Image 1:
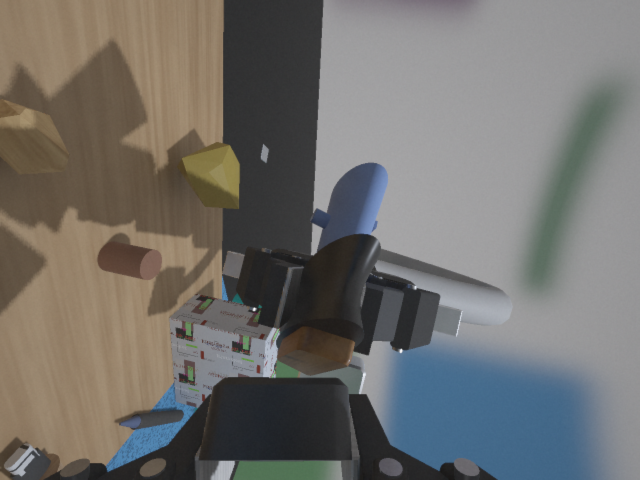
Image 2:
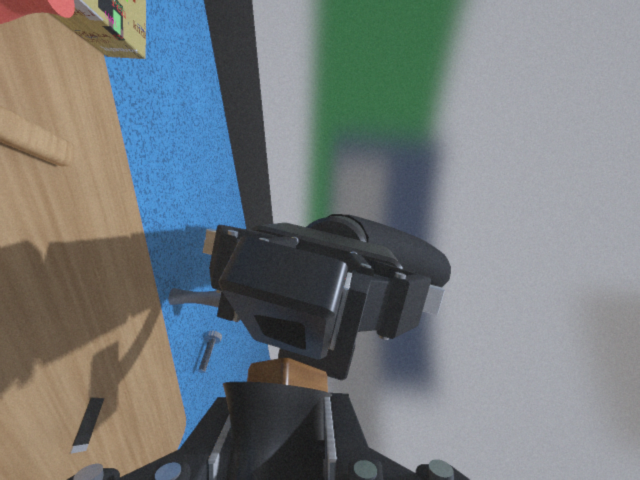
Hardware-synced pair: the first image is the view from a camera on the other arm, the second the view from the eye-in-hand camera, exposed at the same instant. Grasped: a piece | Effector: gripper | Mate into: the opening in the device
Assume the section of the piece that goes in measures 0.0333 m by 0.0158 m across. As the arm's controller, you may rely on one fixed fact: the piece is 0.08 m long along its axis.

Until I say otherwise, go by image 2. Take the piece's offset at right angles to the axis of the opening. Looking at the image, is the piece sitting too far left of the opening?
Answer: No
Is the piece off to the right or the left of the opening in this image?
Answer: The right
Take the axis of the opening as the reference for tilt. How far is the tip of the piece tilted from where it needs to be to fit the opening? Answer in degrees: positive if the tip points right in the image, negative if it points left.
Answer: -16°
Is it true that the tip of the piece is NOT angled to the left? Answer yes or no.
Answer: no
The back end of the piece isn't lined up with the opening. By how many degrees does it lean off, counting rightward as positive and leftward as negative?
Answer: +16°
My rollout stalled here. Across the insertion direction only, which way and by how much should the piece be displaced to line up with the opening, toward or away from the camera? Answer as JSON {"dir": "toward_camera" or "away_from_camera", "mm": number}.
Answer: {"dir": "toward_camera", "mm": 3.0}
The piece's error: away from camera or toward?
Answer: Away from the camera.
